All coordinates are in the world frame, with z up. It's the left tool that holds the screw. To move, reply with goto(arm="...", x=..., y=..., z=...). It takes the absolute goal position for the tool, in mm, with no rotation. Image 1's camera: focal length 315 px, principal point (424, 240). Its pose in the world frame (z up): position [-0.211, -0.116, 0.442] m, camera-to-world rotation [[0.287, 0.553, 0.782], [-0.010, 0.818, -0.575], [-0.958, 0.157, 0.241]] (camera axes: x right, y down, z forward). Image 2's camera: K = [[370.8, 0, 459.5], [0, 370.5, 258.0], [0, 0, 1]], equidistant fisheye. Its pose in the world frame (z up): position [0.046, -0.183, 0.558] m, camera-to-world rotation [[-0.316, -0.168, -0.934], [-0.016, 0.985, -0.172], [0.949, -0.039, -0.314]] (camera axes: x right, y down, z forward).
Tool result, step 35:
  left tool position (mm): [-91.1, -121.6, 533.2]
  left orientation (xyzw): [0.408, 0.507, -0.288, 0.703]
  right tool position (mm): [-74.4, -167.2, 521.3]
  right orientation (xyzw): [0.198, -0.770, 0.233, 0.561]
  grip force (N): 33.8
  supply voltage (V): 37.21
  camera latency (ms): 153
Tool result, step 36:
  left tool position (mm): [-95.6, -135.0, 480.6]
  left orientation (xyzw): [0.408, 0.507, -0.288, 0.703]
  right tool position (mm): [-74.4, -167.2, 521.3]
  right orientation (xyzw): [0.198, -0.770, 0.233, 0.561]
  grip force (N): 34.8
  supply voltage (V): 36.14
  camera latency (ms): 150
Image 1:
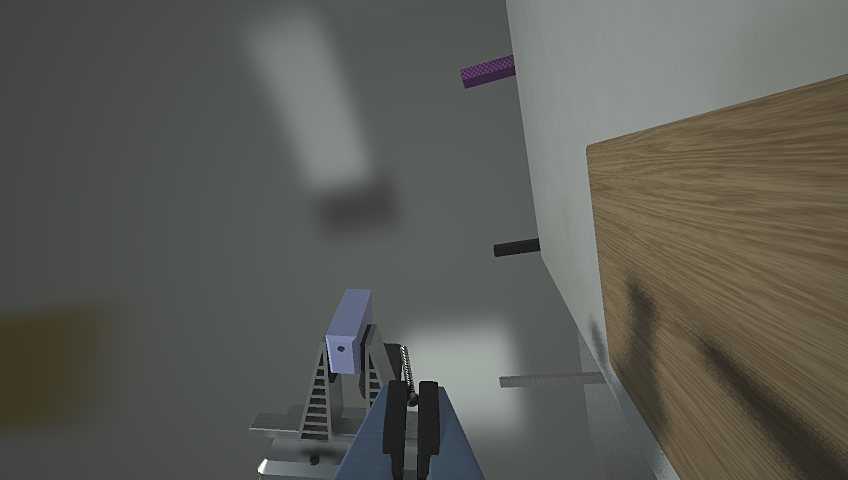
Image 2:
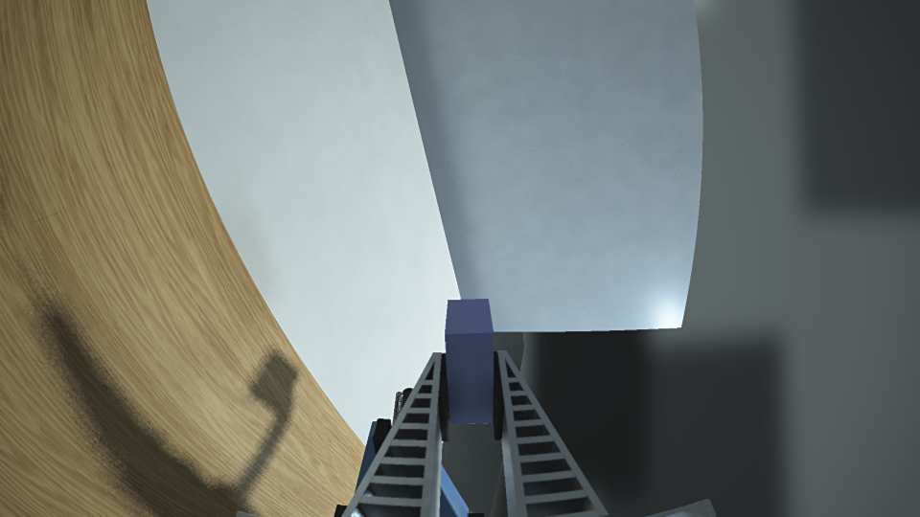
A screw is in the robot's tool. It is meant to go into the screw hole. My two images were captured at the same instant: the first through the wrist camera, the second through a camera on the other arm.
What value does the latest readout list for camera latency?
150 ms
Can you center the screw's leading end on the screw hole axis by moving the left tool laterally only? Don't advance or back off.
goto(arm="left", x=-96.0, y=-131.8, z=510.4)
